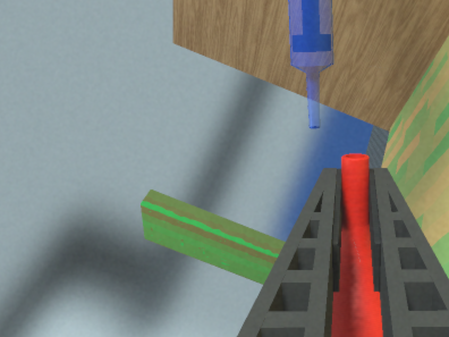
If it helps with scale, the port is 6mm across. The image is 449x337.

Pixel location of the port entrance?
[355, 156]
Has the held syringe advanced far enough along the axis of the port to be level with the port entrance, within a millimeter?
No
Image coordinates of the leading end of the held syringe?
[314, 127]
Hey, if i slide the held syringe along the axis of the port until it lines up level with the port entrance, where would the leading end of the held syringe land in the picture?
[314, 145]
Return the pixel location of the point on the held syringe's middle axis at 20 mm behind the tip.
[312, 73]
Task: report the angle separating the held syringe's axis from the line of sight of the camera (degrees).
77
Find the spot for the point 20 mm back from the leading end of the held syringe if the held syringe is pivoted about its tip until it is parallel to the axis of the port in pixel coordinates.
[314, 73]
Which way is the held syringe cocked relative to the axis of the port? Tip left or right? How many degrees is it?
1° right
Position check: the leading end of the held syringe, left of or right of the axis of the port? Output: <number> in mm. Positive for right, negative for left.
-14
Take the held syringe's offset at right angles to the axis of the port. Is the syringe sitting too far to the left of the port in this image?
Yes
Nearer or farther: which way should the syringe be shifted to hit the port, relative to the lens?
Nearer
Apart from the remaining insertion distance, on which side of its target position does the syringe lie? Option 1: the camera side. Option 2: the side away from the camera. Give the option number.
2
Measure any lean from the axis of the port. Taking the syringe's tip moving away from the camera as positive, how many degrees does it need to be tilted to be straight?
-6°
